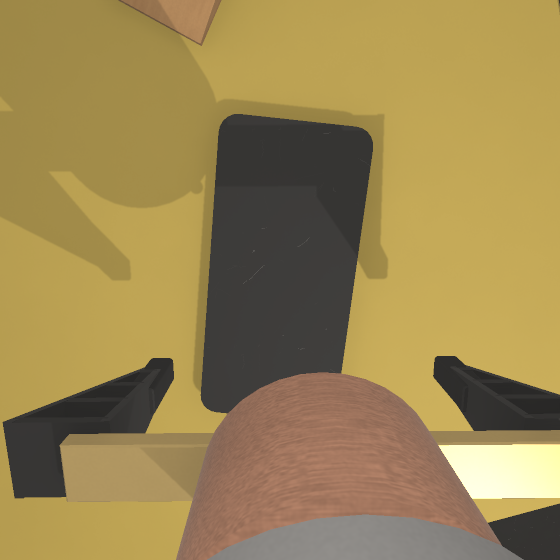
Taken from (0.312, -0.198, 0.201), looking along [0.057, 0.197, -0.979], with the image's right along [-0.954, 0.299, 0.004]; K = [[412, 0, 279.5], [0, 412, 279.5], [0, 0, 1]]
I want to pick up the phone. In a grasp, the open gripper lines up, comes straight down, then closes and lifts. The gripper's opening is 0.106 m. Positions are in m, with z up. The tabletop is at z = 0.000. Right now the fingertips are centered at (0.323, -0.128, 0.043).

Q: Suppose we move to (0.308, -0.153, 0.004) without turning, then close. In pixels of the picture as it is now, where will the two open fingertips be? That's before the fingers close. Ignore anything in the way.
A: (203, 281) and (421, 280)

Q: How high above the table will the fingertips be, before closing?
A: 0.004 m

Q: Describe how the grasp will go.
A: It's held firmly, and lifts cleanly.
